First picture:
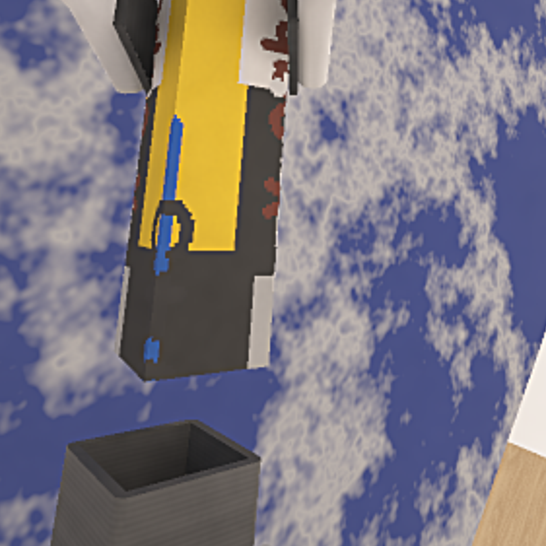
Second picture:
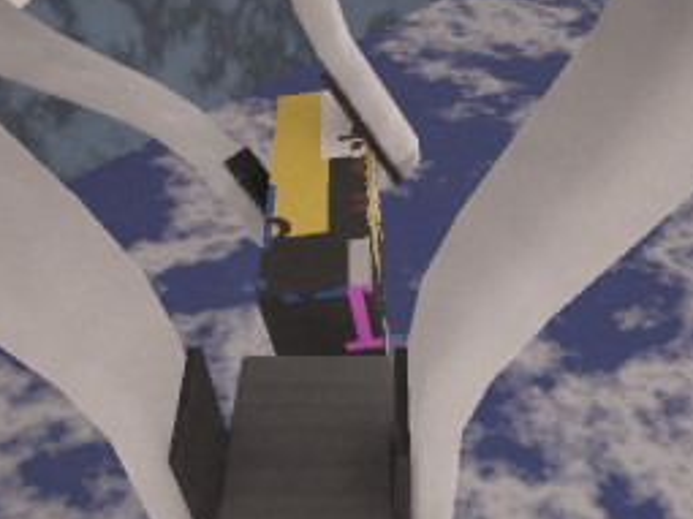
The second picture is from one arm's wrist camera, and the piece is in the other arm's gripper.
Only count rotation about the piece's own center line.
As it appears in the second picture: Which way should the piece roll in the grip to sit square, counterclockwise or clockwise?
counterclockwise

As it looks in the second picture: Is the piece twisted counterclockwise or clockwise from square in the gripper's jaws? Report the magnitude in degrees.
clockwise, 28°

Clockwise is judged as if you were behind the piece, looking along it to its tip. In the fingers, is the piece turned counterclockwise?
yes

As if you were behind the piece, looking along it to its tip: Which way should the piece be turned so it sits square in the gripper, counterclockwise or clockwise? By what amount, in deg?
clockwise, 28°
